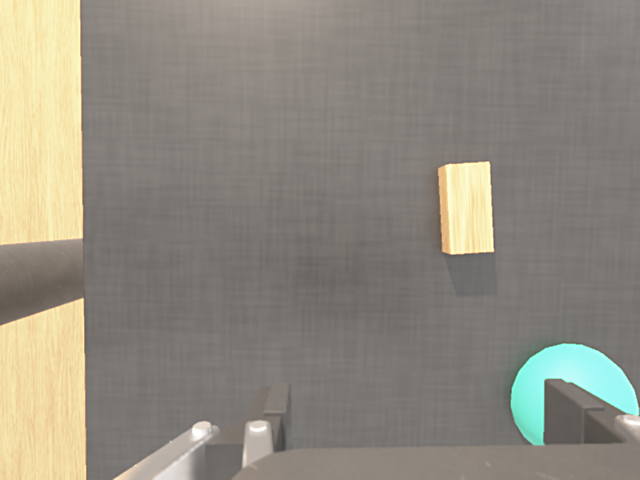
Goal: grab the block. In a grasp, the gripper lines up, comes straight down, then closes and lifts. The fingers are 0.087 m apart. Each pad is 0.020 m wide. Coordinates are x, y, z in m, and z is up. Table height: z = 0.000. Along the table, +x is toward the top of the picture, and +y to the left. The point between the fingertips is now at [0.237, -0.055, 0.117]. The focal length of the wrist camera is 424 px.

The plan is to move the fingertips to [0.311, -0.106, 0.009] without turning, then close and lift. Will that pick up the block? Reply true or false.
true
